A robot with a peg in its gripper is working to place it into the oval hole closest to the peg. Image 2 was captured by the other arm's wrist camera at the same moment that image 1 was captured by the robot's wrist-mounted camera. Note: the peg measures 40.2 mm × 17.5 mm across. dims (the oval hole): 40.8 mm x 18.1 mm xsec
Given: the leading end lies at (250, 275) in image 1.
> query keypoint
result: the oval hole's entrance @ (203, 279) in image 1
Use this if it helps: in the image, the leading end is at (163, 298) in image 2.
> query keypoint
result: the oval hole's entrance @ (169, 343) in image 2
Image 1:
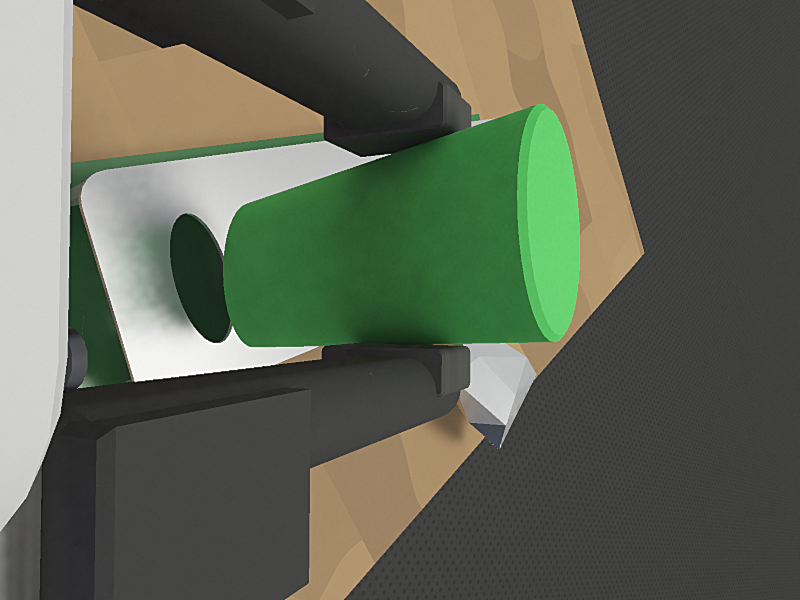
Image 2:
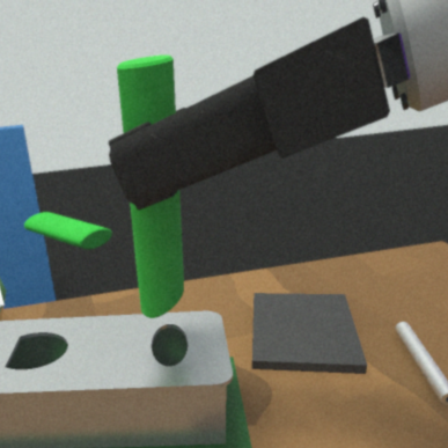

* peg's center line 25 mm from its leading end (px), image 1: (301, 266)
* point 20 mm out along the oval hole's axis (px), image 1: (235, 275)
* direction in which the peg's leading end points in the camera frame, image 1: [-0.68, 0.06, 0.73]
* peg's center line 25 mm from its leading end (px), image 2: (159, 248)
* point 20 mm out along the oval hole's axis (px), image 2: (167, 307)
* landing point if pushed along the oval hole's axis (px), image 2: (166, 343)
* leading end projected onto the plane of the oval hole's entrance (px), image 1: (209, 280)
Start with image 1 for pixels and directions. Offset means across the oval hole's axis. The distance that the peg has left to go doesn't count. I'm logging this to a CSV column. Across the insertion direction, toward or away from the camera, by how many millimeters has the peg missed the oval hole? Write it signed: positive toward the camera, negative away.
-2
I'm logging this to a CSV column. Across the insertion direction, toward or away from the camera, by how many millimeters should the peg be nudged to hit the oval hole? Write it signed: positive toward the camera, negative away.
2
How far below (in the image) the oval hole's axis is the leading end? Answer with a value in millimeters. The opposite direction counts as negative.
1
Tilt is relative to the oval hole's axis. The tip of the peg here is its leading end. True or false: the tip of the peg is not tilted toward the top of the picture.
True
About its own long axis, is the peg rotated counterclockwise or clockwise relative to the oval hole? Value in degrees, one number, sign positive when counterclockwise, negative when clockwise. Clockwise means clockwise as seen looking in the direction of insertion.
-16.6
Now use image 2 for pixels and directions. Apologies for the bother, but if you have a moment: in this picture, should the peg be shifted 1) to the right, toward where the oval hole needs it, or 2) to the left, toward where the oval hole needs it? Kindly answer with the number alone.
1
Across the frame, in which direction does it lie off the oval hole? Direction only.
left
